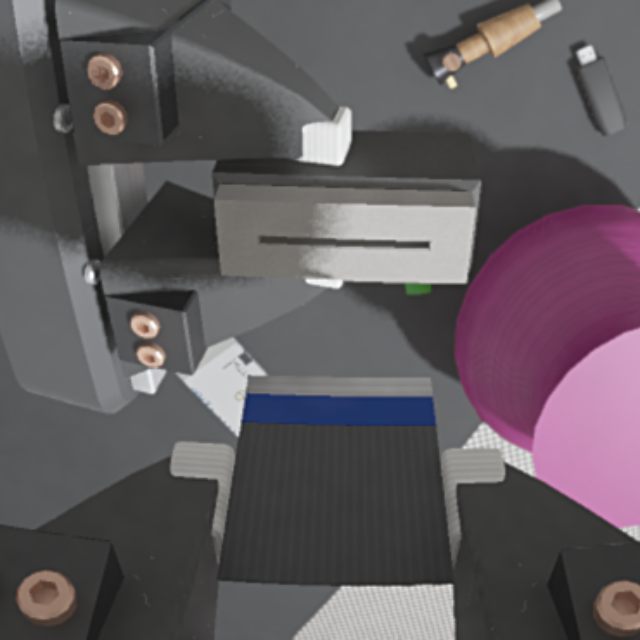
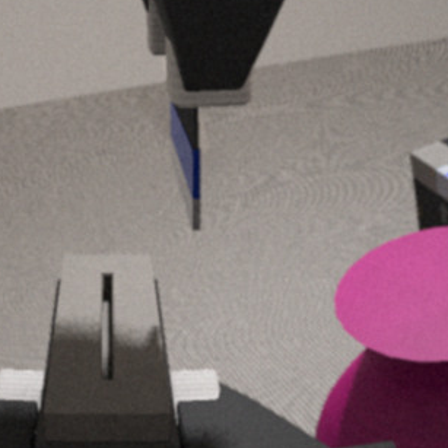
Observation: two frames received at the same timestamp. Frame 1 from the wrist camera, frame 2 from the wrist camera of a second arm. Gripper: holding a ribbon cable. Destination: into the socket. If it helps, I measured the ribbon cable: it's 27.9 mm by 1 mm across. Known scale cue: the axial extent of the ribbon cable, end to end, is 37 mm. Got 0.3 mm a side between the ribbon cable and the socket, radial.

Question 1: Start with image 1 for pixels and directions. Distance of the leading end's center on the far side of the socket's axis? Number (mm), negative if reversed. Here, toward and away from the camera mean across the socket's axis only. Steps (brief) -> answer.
Image 1: leading end at [339, 379], socket at [343, 243]
Image 2: leading end at [183, 189], socket at [107, 320]
Let g be the gap along the axis, d the offset away from image 1's camera, and s the offset to the right in image 1
s ≈ 0.8 mm
In image 1 it looks 21.0 mm out along the axis: 0.58 g + 0.81 d = 21.0
In image 2 it looks 17.8 mm out along the axis: 0.83 g - 0.02 d + 0.56 s = 17.8
Solving: g = 21.2 mm, d = 10.8 mm
Answer: 10.8
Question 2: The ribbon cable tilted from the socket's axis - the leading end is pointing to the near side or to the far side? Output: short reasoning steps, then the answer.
If it were straight, the ribbon cable would be seen about 46° from end-on
It's seen about 43° from end-on
Its tail end leans 46 - 43 = 3° to the near side, so its leading end points to the far side
Answer: Far side
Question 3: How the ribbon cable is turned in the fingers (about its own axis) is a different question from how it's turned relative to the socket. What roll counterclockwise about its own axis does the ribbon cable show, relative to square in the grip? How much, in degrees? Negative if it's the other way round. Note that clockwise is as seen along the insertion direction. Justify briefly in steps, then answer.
Across its leading end, its midline runs from [249, 377] to [429, 380]
Square in the fingers, that would run from [249, 377] to [429, 380]
So it's rolled about 0°
Answer: 0
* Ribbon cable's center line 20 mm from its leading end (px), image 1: [337, 480]
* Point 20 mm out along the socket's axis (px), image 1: [338, 322]
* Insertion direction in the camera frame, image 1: [0.04, -0.47, 0.88]
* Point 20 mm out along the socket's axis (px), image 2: [107, 199]
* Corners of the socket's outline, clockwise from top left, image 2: [102, 273], [112, 273], [113, 379], [101, 379]
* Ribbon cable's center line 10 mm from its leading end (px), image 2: [183, 119]
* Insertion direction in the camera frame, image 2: [0.00, 0.97, 0.26]
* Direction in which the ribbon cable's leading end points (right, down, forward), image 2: [0.04, 0.97, 0.23]
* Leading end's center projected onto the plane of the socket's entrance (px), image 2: [177, 318]
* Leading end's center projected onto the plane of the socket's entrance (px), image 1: [344, 292]
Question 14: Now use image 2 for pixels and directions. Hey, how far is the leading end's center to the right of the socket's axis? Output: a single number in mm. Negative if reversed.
10.5
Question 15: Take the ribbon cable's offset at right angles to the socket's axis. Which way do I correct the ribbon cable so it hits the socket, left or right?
left
